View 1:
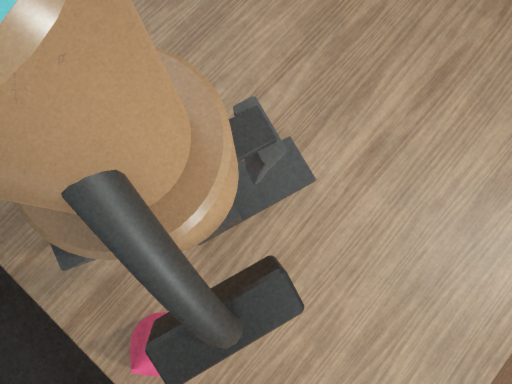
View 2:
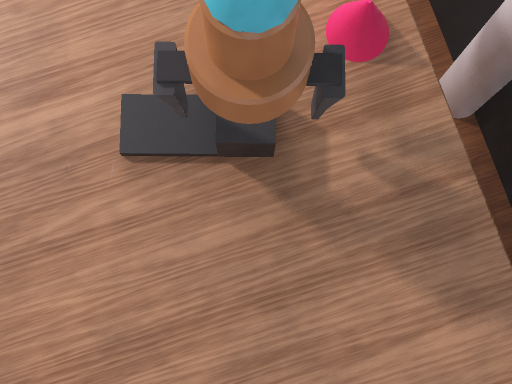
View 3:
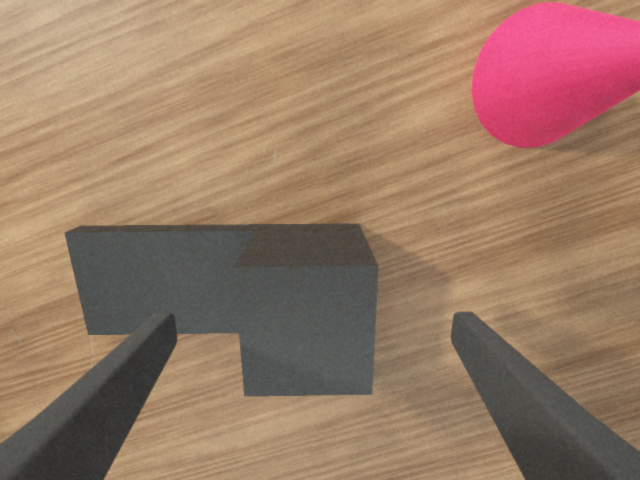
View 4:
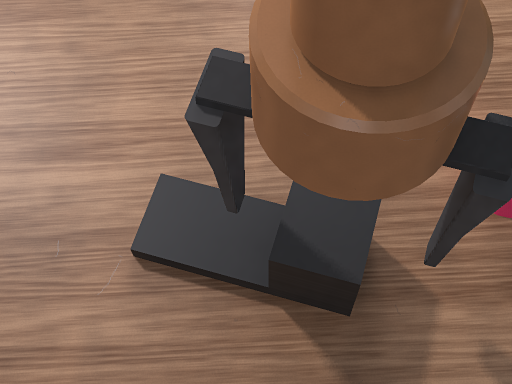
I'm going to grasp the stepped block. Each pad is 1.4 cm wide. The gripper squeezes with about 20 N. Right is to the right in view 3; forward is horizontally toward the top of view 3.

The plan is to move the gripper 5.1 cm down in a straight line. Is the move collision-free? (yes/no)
no
